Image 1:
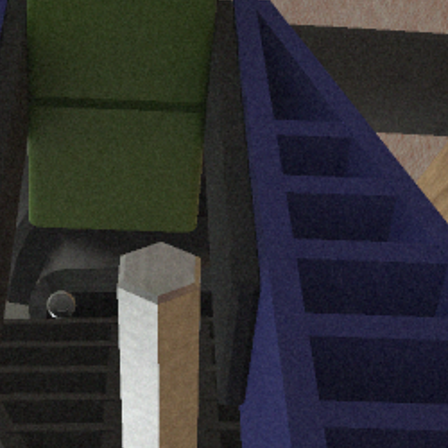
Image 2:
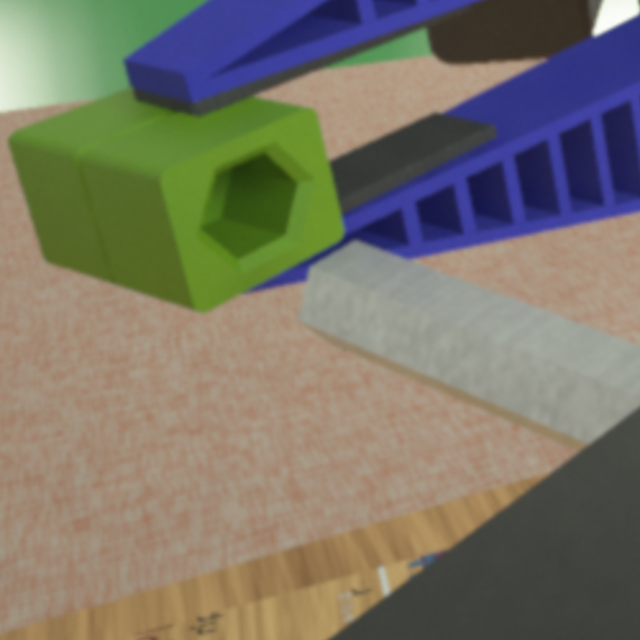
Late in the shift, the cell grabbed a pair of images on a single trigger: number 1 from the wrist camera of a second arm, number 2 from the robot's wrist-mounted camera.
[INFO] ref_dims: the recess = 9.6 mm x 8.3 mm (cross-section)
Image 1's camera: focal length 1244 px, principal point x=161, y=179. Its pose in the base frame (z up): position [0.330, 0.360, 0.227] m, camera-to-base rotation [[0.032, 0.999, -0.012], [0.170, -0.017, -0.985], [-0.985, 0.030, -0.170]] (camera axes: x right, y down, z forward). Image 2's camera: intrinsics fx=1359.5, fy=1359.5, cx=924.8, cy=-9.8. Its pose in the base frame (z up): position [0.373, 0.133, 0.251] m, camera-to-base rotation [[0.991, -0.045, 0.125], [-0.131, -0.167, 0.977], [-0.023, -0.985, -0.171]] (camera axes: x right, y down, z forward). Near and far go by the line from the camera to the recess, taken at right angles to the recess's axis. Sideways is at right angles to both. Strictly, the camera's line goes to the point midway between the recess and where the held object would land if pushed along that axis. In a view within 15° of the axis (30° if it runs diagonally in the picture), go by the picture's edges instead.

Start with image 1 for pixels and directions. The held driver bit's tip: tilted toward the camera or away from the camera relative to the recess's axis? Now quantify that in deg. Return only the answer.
toward, 2°
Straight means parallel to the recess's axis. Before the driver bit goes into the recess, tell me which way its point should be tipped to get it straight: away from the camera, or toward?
Away
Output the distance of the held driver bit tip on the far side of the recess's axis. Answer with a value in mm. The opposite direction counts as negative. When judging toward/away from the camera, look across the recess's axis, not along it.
+2.3
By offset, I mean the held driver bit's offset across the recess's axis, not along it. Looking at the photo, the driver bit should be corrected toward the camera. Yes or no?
Yes
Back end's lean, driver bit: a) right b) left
a
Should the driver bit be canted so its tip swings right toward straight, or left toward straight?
Right
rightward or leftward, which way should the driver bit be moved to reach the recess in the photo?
leftward
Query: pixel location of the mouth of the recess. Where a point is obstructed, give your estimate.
x=114, y=174
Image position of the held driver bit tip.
x=159, y=268
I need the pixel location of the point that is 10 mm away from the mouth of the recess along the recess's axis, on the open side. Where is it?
x=111, y=264
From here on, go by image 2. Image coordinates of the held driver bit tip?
x=338, y=290
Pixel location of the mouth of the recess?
x=258, y=207
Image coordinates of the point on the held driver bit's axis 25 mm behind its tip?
x=556, y=377
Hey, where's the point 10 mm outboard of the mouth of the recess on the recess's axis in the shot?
x=333, y=226
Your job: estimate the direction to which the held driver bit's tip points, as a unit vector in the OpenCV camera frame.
[-0.86, -0.15, 0.49]
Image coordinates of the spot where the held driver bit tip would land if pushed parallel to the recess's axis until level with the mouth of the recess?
x=247, y=264
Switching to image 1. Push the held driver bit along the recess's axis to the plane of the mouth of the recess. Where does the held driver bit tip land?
x=166, y=161
